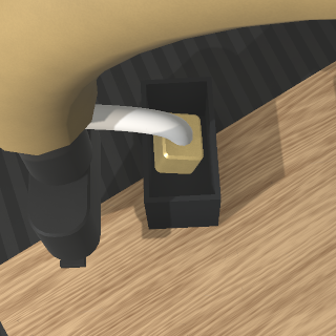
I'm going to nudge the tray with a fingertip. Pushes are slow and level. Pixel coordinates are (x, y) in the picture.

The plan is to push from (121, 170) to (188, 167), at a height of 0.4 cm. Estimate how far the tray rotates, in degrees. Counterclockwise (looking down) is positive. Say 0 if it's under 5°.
0

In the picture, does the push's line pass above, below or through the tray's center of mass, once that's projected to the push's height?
Through it

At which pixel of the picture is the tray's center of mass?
(179, 156)

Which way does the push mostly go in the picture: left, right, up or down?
right
